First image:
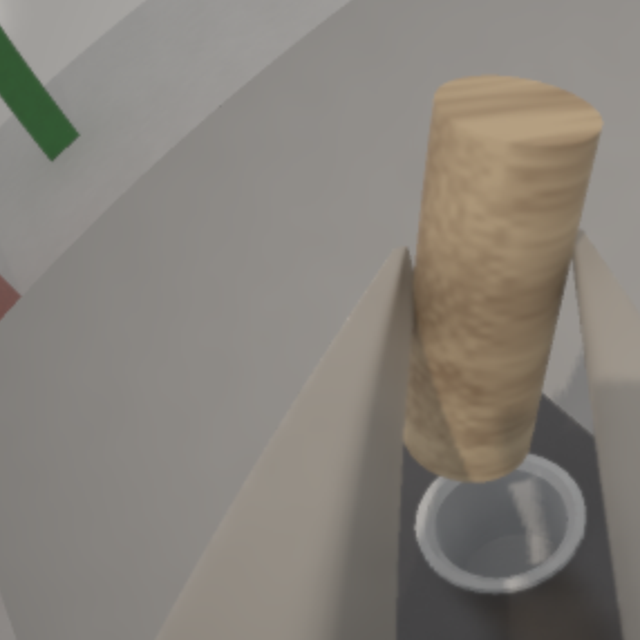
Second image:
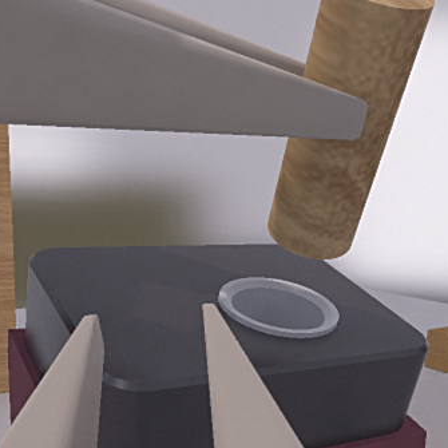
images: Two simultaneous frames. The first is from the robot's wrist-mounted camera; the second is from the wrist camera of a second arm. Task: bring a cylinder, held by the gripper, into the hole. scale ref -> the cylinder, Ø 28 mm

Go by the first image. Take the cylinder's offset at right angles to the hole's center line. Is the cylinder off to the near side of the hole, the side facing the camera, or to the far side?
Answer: far
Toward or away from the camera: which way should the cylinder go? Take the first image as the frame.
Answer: Toward the camera
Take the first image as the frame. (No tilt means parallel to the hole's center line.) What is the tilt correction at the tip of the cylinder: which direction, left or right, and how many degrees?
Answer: Right, 15°
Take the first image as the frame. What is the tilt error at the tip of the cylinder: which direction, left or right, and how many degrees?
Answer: Left, 15°
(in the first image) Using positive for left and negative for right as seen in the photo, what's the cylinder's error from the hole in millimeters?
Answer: +2.5 mm
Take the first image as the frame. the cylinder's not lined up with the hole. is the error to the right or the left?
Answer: to the left
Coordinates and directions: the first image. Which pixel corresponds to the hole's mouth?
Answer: (499, 516)
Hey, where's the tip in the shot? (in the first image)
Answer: (466, 433)
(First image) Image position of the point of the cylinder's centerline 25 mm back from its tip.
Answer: (479, 345)
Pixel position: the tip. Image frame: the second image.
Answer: (310, 232)
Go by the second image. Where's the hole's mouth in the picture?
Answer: (279, 303)
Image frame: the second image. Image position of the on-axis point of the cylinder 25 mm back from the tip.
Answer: (329, 164)
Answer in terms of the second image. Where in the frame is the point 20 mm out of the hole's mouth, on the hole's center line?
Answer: (292, 247)
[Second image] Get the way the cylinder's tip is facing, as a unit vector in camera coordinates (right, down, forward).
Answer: [-0.20, 0.73, 0.66]
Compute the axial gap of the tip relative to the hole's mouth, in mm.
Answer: 25.1
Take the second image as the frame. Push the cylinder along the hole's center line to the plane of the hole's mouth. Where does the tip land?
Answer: (293, 302)
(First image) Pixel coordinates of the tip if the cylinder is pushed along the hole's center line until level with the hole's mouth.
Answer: (484, 502)
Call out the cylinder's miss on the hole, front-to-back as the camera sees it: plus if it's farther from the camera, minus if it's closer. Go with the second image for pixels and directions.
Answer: +3.6 mm
